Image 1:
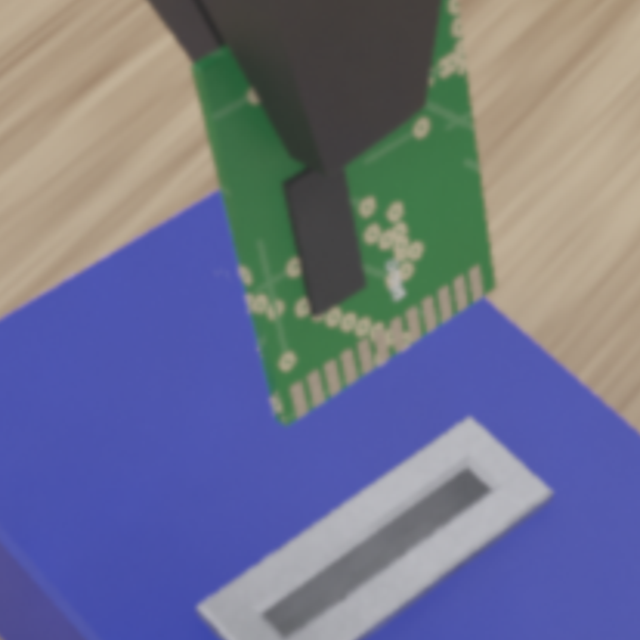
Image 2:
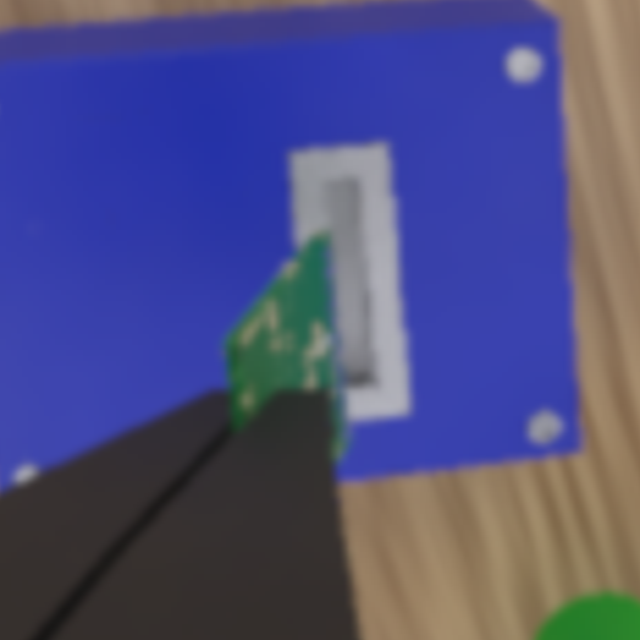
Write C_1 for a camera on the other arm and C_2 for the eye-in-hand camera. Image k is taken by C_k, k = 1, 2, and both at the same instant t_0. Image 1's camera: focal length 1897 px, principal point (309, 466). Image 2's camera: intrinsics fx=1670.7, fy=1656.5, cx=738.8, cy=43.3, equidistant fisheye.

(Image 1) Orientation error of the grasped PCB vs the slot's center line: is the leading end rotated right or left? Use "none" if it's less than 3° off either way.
Right
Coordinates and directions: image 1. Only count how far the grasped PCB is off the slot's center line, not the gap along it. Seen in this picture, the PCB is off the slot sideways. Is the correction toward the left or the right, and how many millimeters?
Toward the right, 0.8 mm
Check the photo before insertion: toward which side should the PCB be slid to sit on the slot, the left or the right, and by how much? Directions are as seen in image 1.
The right, 0.8 mm
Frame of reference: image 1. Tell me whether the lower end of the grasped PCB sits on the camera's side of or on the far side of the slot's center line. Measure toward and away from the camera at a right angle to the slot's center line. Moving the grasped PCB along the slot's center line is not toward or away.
Far side
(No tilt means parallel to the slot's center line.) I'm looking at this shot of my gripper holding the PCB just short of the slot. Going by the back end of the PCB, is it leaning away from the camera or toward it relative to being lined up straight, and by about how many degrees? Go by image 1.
Away from the camera, 13°
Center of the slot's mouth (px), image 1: (379, 545)
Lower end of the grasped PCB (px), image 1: (389, 354)
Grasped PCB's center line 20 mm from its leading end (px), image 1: (356, 174)
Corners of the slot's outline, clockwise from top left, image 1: (260, 609), (468, 462), (492, 485), (285, 634)
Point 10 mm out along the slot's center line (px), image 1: (384, 491)
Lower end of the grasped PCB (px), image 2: (334, 336)
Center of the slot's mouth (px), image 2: (351, 289)
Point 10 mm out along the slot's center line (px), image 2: (357, 313)
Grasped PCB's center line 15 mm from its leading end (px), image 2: (302, 384)
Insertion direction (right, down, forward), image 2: [-0.30, -0.17, 0.94]
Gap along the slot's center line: 25.6 mm
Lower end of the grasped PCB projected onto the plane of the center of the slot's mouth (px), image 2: (319, 270)
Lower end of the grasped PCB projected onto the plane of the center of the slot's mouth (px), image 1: (375, 506)
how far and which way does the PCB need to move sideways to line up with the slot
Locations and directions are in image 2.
3.5 mm right
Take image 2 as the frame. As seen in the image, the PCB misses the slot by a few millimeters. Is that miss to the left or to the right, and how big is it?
To the left, 3.5 mm
